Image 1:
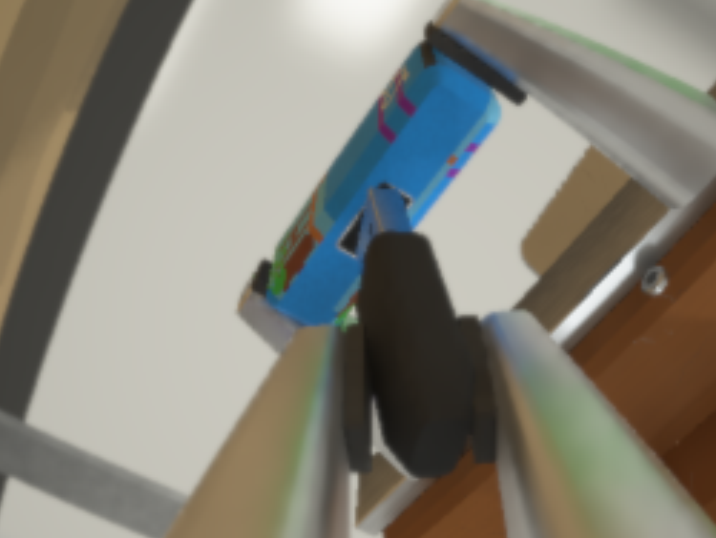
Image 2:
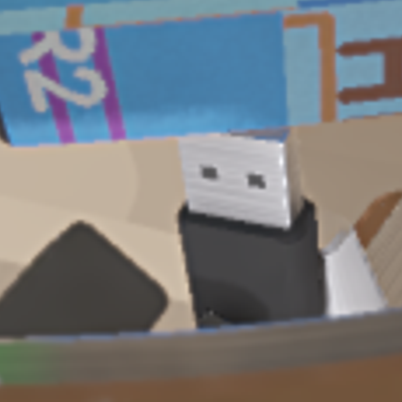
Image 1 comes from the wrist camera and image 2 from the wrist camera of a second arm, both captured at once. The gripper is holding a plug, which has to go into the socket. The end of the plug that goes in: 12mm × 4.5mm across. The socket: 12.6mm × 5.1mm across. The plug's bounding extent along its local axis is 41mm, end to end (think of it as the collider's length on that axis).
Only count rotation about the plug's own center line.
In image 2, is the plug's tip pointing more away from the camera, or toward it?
toward
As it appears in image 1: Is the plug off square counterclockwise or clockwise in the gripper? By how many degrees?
15 degrees clockwise
